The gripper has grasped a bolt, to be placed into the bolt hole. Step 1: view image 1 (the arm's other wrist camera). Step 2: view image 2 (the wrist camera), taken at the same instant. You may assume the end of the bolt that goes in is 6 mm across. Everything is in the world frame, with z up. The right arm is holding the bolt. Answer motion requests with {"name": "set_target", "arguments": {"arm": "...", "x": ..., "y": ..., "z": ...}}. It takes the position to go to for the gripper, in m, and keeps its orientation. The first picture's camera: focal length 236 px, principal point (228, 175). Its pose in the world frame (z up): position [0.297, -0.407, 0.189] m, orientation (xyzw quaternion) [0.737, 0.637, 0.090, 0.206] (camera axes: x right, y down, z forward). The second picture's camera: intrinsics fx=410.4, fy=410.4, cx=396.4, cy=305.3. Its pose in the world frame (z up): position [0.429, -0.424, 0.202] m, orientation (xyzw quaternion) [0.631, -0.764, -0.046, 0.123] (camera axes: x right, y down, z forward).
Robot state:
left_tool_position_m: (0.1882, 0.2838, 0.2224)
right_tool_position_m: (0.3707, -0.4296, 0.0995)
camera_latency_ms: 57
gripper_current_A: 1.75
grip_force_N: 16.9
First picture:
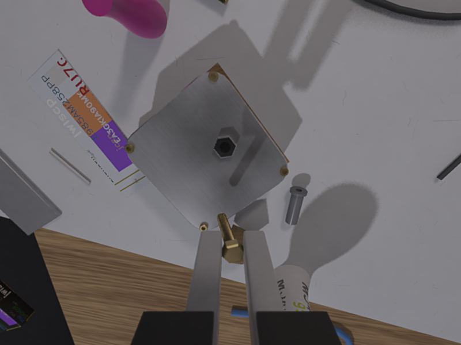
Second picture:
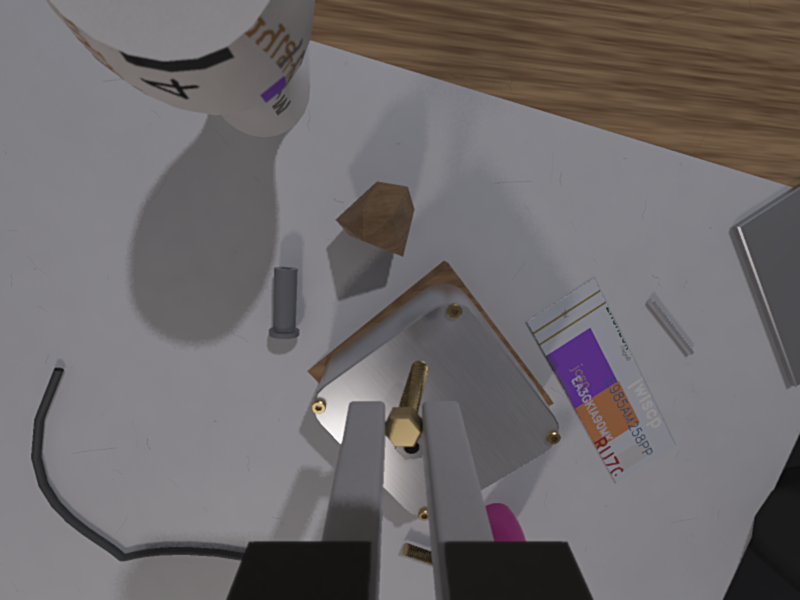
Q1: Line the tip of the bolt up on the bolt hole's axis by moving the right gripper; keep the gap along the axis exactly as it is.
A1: {"name": "set_target", "arguments": {"arm": "right", "x": 0.3321, "y": -0.4212, "z": 0.0952}}
